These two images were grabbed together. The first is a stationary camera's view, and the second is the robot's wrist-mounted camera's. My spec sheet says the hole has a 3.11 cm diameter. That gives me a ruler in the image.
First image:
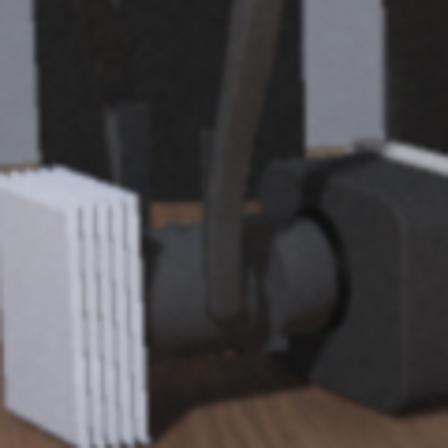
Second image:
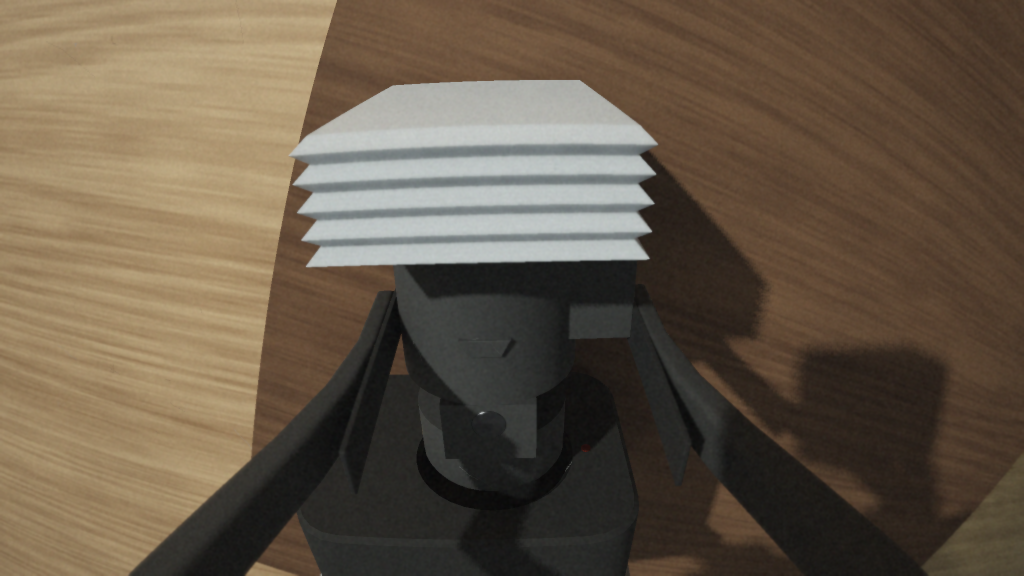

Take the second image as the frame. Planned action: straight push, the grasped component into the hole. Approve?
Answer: Yes. It's lined up and straight, so push it straight in.
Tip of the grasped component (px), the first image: (307, 272)
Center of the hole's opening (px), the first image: (315, 271)
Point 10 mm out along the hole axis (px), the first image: (279, 276)
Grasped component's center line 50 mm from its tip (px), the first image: (116, 301)
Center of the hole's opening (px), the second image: (494, 451)
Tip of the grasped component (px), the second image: (494, 443)
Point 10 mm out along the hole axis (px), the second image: (492, 415)
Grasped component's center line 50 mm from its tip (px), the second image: (484, 214)
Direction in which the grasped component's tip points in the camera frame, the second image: [0.02, 0.90, 0.44]
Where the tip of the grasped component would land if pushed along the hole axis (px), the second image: (494, 451)
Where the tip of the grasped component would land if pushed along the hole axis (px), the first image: (315, 271)
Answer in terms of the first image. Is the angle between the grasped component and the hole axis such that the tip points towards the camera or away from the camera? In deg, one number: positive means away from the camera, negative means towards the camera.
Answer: -0.3
